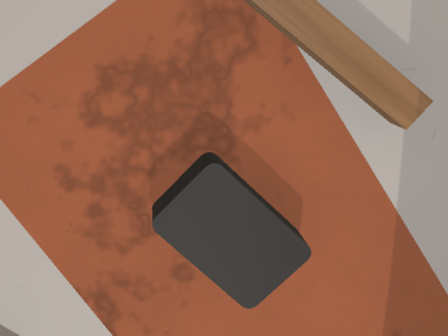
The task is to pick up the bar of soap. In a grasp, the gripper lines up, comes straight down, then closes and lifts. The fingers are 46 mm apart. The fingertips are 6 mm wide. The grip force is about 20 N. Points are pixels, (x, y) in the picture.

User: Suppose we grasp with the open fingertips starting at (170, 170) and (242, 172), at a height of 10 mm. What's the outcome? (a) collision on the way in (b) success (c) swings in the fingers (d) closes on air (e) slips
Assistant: e
